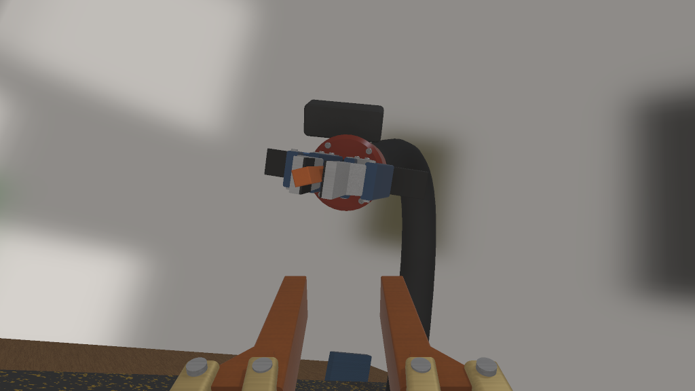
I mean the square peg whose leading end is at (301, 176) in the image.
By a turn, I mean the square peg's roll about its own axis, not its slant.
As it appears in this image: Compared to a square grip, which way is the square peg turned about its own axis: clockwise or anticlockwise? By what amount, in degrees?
anticlockwise, 21°
